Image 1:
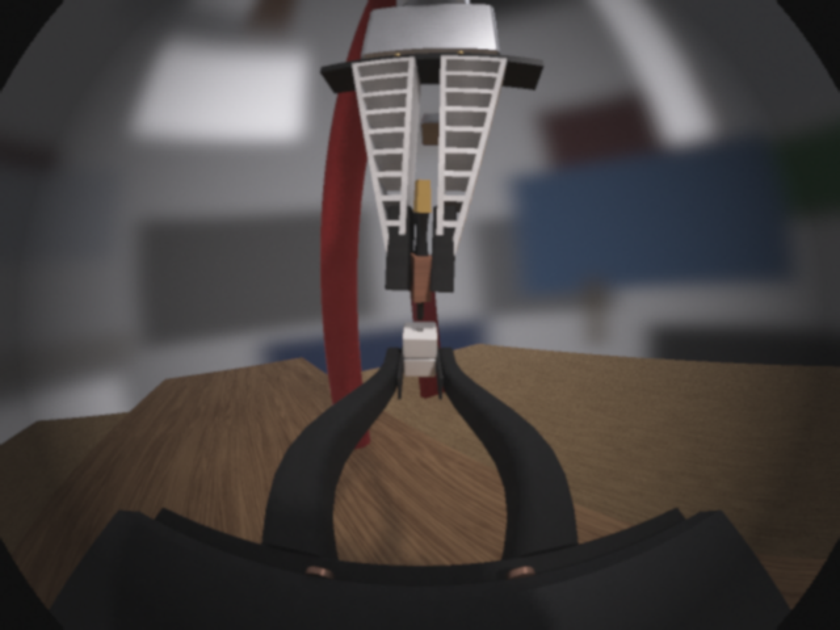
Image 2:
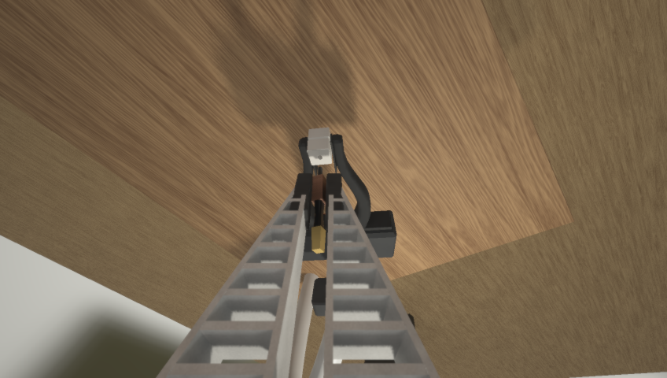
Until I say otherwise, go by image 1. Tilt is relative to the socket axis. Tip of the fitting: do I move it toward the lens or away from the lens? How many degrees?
Away from the lens, 3°

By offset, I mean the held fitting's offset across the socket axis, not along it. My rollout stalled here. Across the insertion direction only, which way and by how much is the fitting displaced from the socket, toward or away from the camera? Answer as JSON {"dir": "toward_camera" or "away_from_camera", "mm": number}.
{"dir": "toward_camera", "mm": 3}

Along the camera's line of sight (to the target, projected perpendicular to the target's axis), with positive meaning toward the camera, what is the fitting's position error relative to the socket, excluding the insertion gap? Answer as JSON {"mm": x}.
{"mm": 3}

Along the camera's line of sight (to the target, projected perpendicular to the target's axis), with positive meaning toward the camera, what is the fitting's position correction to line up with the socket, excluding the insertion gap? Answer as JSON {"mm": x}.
{"mm": -3}
